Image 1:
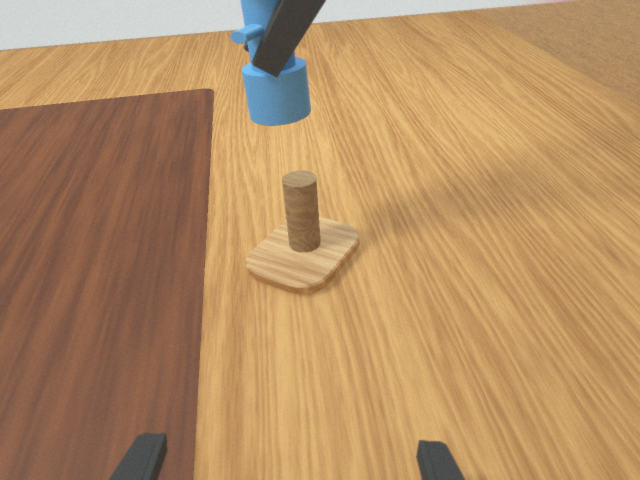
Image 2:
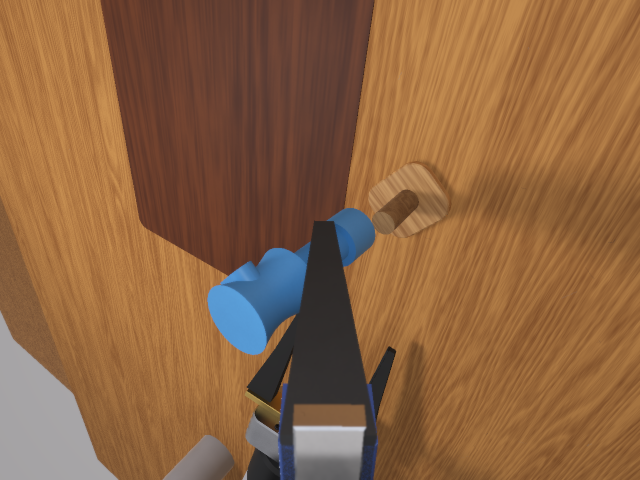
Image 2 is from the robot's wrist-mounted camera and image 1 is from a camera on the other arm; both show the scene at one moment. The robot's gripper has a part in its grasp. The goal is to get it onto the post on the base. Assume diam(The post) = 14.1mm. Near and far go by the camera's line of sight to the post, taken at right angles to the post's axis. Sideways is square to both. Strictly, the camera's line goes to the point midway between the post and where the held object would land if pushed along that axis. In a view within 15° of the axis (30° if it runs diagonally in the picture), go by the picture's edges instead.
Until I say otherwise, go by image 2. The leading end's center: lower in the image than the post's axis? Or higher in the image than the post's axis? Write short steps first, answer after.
Leading end at (355, 229), post at (383, 223)
Gap along the axis ≈ 25.3 mm
Pushed straight on, it lands at (378, 209)
Its miss has a component of 13.6 px up in the image
Scale that way ≈ 1.81 px/mm
Offset = 13.6 / 1.81 = 7.5 mm
Answer: higher
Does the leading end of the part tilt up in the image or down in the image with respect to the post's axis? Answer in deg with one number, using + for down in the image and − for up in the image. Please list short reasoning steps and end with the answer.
Leading end at (355, 229)
50 mm back along its center line: (294, 276)
If it were straight, that would be at (297, 279)
The difference has a component of 4.5 px up in the image
At about 2.3 px/mm, that's 4.5 / 2.3 = 2.0 mm
Its back end leans asin(2.0 / 50) = 2° that way, so its leading end points down in the image
Answer: +2
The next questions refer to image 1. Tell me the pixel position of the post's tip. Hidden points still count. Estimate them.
(299, 178)
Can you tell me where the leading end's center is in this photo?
(280, 113)
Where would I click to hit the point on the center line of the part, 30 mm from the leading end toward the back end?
(269, 33)
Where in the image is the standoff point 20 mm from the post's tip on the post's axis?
(295, 132)
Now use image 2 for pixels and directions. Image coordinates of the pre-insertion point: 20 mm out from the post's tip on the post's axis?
(365, 239)
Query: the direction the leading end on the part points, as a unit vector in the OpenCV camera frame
[0.59, -0.42, 0.69]
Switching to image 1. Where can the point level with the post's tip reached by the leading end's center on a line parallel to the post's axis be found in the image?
(286, 171)
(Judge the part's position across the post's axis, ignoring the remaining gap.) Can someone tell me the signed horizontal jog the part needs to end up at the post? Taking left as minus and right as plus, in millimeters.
+4.8 mm
